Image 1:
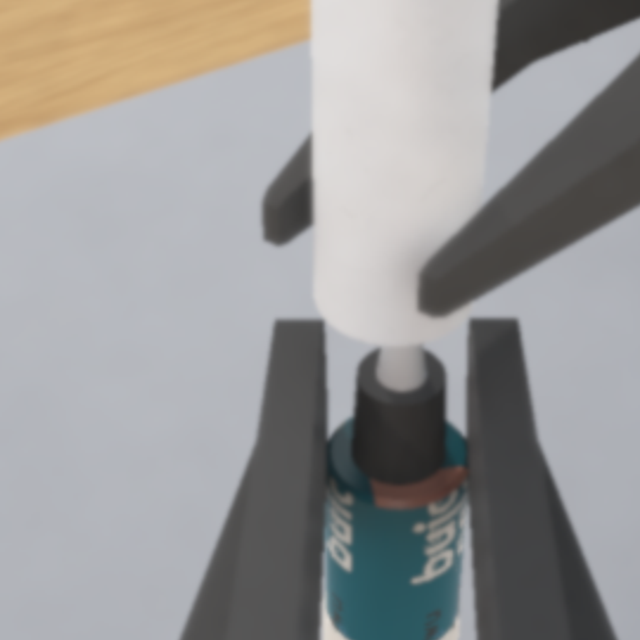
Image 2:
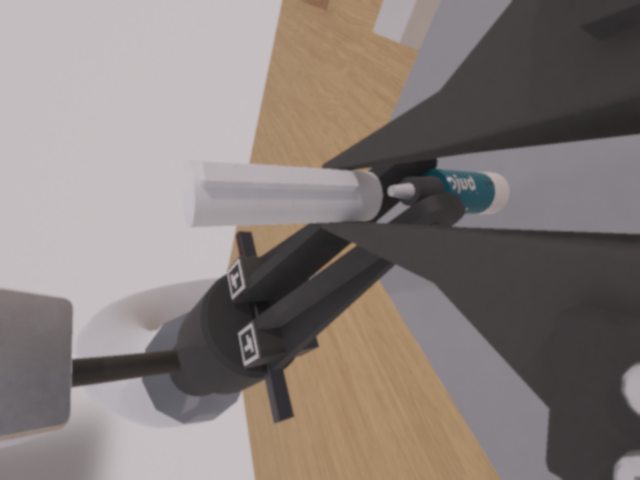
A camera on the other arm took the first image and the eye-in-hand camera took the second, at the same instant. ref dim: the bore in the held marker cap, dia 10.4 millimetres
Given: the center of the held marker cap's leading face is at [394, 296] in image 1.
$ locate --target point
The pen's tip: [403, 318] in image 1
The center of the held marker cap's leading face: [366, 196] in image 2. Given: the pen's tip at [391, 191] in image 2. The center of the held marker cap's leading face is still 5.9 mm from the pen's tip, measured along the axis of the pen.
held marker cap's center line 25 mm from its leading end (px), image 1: [402, 41]
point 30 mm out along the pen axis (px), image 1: [415, 25]
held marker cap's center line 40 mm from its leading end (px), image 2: [225, 194]
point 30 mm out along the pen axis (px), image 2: [298, 188]
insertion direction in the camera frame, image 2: [0.84, -0.06, 0.53]
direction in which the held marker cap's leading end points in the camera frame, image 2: [0.84, -0.06, 0.53]
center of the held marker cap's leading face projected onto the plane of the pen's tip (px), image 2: [381, 196]
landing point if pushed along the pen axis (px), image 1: [392, 347]

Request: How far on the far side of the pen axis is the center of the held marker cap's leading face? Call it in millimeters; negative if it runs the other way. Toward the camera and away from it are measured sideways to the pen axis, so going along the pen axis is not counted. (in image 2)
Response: 3.9

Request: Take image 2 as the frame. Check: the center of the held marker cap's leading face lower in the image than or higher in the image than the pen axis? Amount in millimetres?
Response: lower, 1.7 mm

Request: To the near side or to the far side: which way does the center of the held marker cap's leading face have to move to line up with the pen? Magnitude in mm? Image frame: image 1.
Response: far side, 4.1 mm
